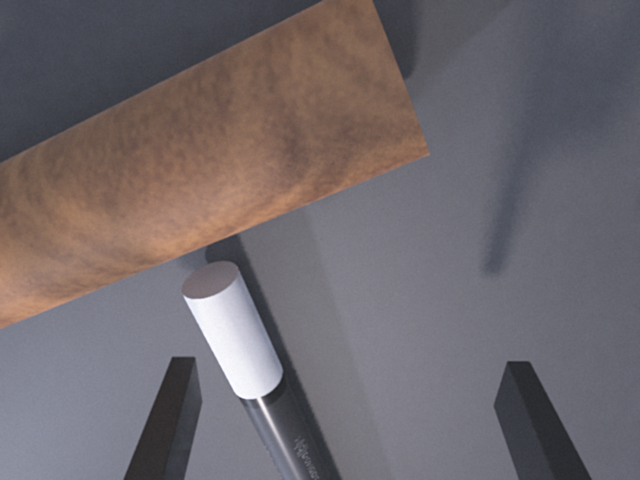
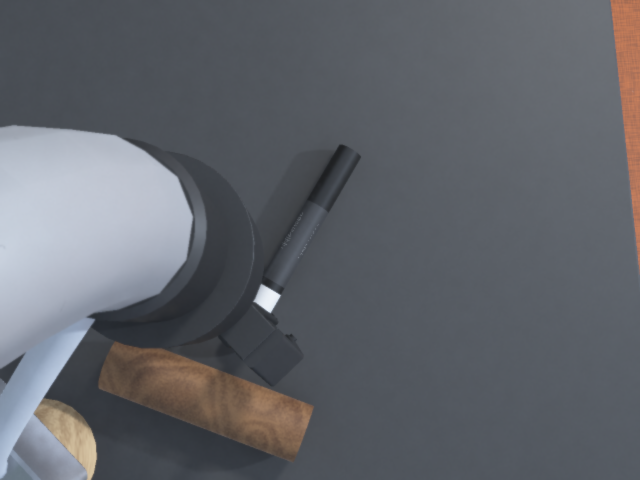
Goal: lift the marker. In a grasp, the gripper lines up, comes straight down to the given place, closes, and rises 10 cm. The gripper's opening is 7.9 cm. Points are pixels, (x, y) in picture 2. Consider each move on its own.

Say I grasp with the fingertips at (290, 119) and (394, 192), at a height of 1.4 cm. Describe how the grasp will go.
It slips out as the fingers close.

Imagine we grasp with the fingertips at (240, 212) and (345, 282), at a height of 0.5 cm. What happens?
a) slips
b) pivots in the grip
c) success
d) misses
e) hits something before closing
c

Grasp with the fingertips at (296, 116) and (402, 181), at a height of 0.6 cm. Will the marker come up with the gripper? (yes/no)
yes

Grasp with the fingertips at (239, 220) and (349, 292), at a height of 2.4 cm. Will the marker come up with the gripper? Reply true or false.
false

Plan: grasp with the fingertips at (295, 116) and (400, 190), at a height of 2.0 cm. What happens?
The fingers miss it, and close on air.

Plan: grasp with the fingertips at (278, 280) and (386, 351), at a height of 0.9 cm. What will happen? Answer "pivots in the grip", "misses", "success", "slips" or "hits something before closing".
hits something before closing

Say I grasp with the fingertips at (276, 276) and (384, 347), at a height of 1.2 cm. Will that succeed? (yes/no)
no

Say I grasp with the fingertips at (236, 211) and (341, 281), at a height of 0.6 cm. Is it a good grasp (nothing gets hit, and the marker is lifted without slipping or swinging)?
Yes.

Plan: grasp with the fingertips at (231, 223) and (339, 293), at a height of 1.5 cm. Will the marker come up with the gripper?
No

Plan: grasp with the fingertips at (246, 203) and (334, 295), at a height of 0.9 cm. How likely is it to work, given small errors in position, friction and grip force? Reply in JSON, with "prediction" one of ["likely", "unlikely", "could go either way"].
{"prediction": "could go either way"}

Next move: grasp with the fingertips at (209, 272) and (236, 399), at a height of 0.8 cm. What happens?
A finger hits the wooden rod on the way in.
